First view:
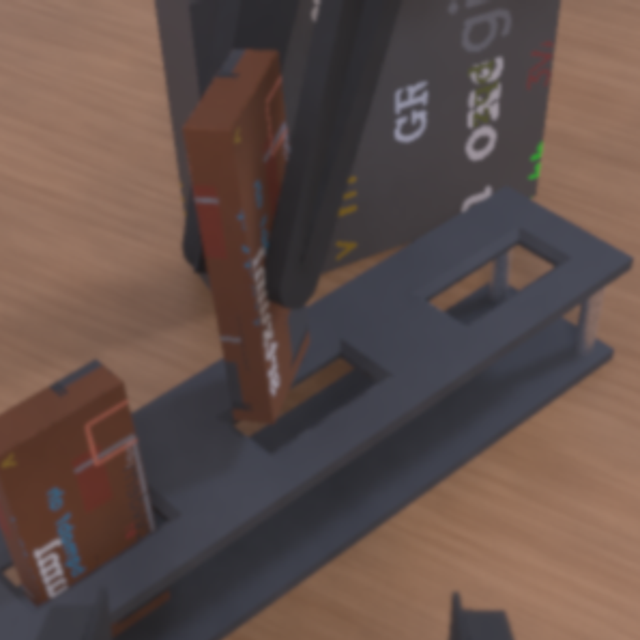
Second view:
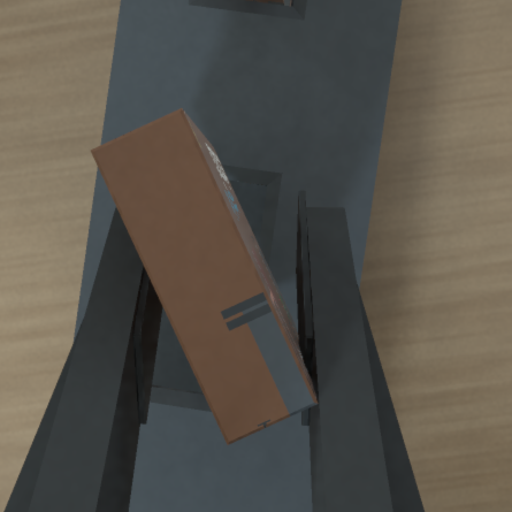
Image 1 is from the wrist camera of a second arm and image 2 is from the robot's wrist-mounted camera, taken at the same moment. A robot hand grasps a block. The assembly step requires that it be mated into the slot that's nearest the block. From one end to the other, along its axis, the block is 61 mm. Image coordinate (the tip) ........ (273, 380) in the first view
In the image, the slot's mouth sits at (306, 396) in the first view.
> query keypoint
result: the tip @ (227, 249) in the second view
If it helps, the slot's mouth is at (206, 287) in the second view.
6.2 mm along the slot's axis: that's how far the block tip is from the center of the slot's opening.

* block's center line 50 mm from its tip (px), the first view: (240, 148)
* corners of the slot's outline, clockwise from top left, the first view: (229, 416), (340, 346), (381, 375), (269, 448)
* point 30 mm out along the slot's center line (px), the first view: (299, 276)
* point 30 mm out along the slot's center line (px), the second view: (173, 303)
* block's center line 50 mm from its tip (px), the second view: (210, 270)
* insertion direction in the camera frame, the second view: [0.07, -0.02, 1.00]
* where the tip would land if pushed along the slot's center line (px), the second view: (232, 247)
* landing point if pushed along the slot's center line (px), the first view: (275, 403)

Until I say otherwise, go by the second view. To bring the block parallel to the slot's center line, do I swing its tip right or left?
right

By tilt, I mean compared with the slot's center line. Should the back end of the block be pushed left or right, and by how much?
Left, 4.5°

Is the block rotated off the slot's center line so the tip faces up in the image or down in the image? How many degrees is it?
up, 0.7°

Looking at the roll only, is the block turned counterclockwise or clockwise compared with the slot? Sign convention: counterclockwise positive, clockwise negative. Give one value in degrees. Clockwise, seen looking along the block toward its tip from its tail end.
32.9

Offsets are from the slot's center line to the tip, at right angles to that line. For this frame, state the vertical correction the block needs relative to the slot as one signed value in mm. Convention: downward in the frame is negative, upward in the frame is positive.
-5.7 mm

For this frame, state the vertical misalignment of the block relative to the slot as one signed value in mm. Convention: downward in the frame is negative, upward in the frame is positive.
+5.7 mm

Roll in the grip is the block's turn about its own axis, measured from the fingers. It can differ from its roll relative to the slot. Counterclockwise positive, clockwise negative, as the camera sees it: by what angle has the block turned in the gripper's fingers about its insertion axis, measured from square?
25.4°

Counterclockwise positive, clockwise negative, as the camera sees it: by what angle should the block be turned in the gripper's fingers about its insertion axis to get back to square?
-25.4°
